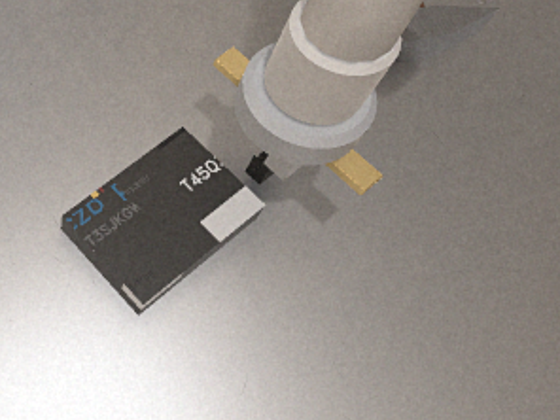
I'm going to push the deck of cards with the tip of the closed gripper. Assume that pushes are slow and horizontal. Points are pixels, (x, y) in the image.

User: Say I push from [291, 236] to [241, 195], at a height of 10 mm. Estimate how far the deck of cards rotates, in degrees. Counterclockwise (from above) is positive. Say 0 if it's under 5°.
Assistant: 18
